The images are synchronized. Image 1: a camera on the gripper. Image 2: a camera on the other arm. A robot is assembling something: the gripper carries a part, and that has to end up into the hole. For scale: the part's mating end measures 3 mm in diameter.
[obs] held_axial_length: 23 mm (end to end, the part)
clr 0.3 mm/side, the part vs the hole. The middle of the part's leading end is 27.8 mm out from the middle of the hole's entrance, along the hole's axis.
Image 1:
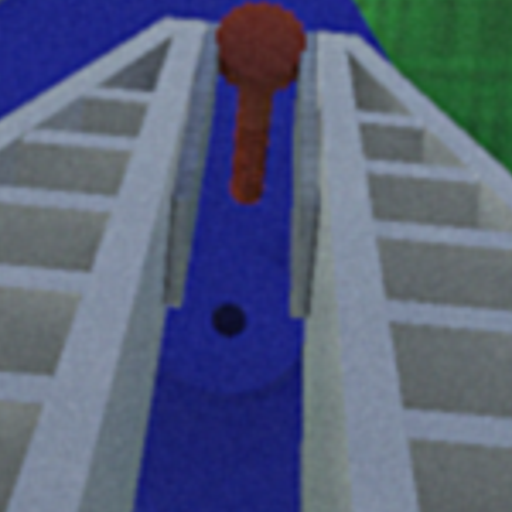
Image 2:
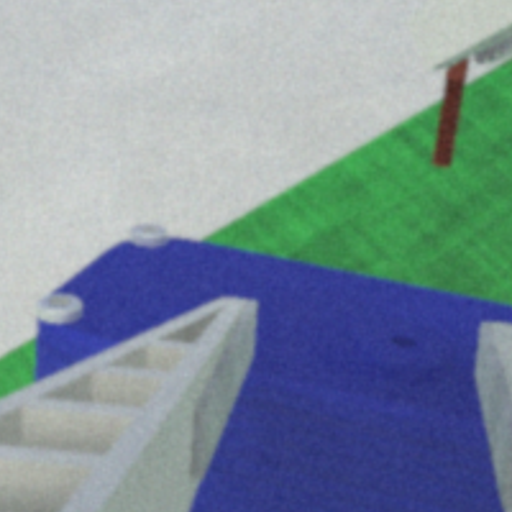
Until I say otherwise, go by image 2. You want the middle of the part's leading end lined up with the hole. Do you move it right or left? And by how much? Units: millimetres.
left, 1.3 mm

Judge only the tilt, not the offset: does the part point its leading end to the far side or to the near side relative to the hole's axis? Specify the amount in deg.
0°

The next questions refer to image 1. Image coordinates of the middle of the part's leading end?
(246, 190)

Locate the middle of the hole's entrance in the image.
(229, 318)

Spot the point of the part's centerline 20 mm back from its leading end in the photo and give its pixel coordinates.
(258, 63)

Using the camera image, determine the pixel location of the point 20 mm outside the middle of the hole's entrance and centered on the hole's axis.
(238, 220)

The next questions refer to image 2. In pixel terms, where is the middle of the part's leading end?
(441, 164)

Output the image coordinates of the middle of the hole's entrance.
(403, 340)

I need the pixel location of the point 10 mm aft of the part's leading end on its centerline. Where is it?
(453, 94)

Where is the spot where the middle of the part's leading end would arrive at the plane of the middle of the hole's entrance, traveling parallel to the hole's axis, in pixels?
(412, 342)

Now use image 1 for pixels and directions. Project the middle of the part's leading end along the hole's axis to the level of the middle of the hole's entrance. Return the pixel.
(234, 331)

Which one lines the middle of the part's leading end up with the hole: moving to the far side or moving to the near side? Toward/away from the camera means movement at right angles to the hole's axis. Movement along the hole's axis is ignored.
far side

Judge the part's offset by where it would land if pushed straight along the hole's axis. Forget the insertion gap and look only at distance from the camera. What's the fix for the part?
Move it away from the camera.
